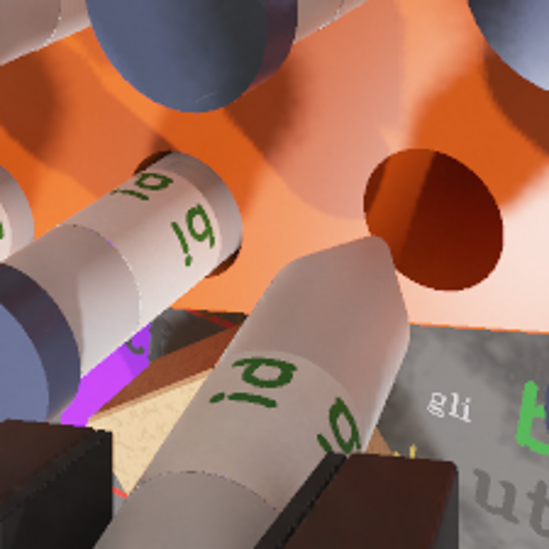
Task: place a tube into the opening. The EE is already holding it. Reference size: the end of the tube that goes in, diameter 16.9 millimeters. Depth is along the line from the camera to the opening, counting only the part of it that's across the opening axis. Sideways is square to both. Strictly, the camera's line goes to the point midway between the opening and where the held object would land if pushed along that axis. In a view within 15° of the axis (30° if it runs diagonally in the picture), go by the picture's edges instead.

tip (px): (373,250)
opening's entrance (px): (432,220)
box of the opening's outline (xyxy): [363, 149, 504, 291]
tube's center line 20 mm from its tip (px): (322,346)
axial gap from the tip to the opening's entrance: 6.3 mm
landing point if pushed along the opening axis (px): (396,227)

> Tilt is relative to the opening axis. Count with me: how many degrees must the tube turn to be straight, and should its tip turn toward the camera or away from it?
8 degrees, toward the camera.

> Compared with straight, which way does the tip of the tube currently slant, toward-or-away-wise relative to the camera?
Away from the camera

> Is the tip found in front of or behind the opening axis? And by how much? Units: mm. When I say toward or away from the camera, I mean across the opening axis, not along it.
behind, 4.8 mm

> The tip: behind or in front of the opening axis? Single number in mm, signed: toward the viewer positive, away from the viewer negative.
-4.8

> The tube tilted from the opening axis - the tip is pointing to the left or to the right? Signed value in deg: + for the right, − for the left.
-10
